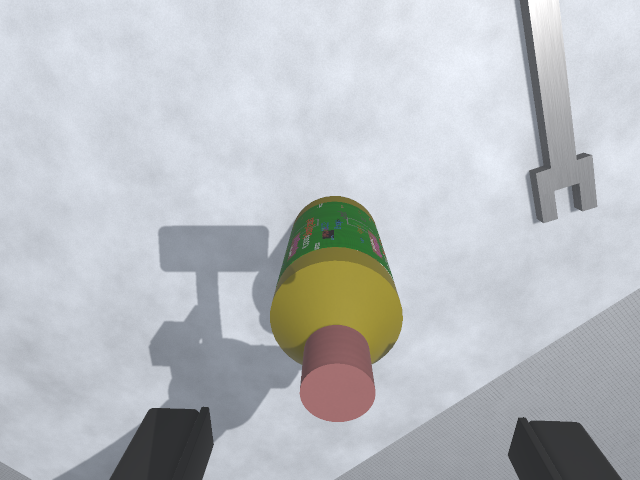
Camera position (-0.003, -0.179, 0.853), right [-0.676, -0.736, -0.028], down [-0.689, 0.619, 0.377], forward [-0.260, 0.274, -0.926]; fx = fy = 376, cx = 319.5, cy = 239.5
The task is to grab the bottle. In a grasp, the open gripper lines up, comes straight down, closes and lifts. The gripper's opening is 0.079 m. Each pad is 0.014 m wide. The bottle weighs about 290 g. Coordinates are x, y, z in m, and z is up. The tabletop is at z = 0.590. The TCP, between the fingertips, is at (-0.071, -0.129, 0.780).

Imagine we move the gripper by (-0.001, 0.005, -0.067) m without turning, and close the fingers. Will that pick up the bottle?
No

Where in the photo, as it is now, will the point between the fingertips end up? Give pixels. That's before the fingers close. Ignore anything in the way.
(341, 306)

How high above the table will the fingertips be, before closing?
0.123 m
